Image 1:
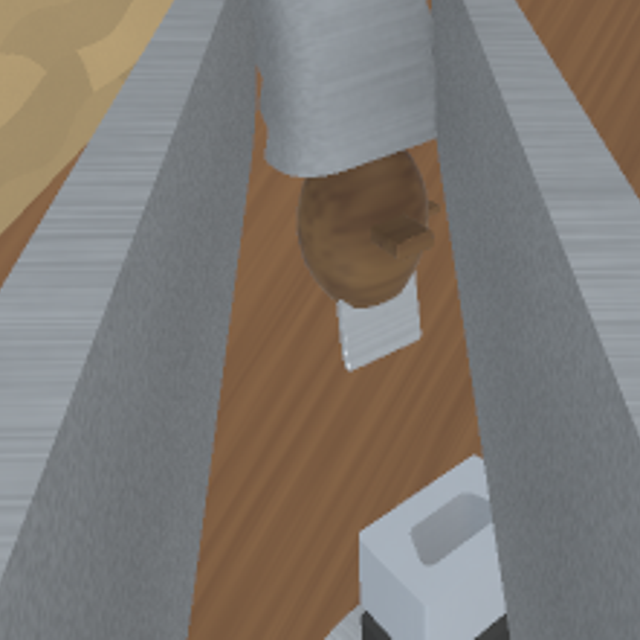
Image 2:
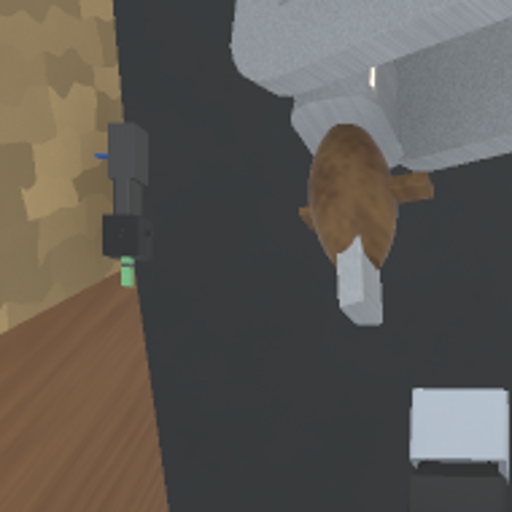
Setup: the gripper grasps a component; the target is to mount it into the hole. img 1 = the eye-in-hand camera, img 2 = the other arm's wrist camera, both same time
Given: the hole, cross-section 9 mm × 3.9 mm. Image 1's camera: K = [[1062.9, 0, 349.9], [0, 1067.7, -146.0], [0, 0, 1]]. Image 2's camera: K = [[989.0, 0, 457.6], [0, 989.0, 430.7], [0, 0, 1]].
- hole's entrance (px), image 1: (452, 524)
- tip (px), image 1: (377, 348)
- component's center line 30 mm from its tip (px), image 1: (343, 24)
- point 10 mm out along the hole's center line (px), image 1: (451, 419)
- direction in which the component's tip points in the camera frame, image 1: [0.10, 0.99, 0.12]
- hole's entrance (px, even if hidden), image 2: (464, 407)
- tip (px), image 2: (360, 314)
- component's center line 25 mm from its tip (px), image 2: (346, 92)
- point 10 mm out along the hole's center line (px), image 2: (466, 309)
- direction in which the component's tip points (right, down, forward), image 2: [0.08, 0.97, -0.21]
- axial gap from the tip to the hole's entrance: 9.8 mm
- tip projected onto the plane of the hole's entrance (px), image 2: (355, 408)
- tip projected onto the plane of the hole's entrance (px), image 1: (380, 442)
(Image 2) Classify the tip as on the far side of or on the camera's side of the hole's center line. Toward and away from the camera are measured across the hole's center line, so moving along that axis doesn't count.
far side
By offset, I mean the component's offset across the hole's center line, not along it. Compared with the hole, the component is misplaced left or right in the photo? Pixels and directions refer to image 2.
Left
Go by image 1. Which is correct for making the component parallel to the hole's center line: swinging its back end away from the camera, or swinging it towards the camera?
towards
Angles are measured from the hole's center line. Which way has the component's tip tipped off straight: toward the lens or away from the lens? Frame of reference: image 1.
Toward the lens, by 4.7°.
